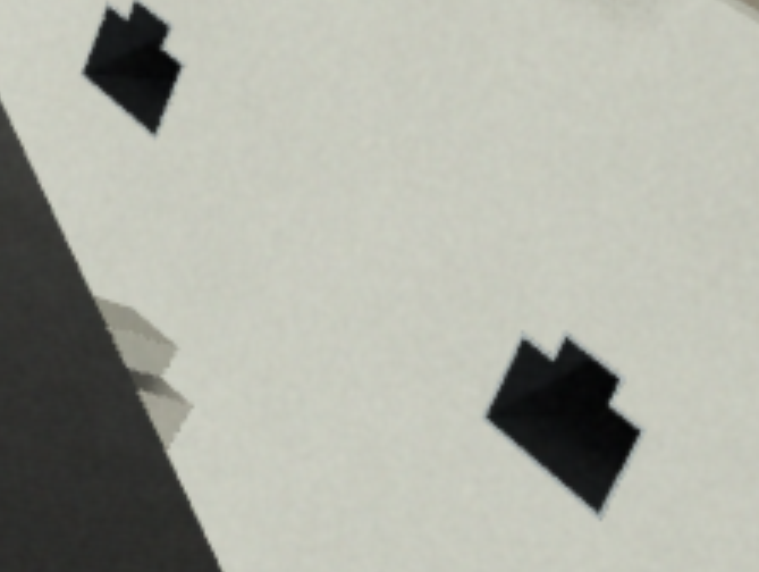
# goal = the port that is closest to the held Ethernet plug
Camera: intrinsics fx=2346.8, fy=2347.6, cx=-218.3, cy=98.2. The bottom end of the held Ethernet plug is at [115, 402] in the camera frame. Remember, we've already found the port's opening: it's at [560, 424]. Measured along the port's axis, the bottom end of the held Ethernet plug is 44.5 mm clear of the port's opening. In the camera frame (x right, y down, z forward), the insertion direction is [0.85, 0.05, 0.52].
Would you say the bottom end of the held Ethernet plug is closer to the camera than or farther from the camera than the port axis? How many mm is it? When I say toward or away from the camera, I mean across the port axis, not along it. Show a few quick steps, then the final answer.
Tip at [115, 402], port at [560, 424]
Gap along the axis ≈ 44.5 mm
Pushed straight in, it lands at [591, 391]
Its miss has a component of 33.1 px closer to the camera
Scale that way ≈ 11.0 px/mm
Offset = 33.1 / 11.0 = 3.0 mm
Final answer: Closer, 3.0 mm

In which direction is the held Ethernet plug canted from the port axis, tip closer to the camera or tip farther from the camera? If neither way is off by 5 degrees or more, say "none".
Farther

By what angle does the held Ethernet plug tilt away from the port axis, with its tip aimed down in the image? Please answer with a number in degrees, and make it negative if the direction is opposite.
12

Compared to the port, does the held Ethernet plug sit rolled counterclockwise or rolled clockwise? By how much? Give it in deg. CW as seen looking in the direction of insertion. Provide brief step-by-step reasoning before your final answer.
Across its tip, its midline runs from [82, 461] to [149, 343]
Matched to the port, that would run from [80, 458] to [151, 345]
So it's rolled about 3° counterclockwise
Final answer: Counterclockwise, 3 degrees
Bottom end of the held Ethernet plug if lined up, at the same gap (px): [87, 439]
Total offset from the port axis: 3.8 mm
